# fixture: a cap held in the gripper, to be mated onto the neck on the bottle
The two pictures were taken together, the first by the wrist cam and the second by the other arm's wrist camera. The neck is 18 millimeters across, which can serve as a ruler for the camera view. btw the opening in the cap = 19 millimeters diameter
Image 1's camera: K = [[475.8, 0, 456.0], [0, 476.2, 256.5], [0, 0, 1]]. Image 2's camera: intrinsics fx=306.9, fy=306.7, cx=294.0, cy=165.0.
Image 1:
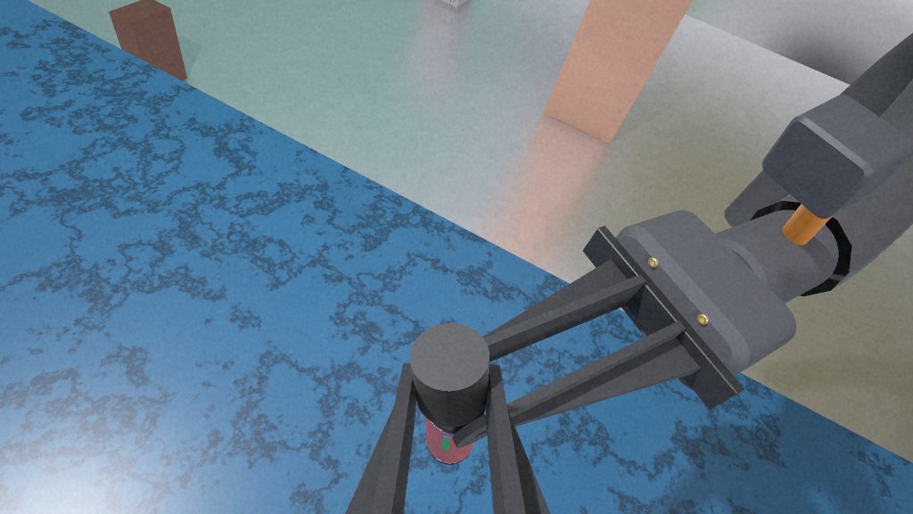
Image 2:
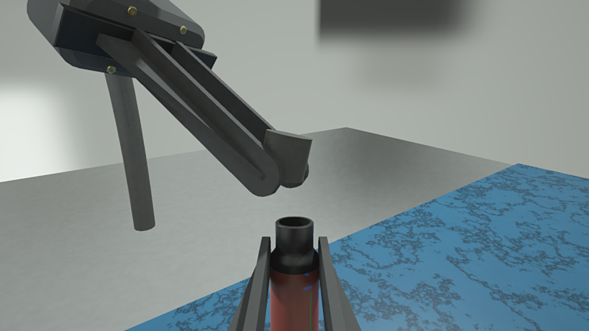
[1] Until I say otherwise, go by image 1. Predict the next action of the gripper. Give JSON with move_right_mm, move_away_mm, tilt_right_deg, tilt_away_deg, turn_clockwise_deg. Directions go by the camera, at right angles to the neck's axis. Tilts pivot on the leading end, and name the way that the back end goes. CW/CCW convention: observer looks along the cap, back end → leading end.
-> {"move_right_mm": 1.7, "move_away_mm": 9.4, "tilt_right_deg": 5, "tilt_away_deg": -11, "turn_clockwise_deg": 0}
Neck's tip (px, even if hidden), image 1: (458,385)
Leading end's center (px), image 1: (451,393)
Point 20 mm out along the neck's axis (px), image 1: (461,365)
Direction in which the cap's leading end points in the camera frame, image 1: [0.02, 0.71, 0.70]
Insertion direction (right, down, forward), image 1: [-0.05, 0.55, 0.83]
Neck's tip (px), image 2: (294,221)
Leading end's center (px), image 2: (280,176)
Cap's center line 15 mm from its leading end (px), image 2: (287,146)
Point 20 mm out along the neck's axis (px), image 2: (294,179)
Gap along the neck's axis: 20 mm
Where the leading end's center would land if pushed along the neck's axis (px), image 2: (280,217)
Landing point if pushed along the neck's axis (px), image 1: (449,411)
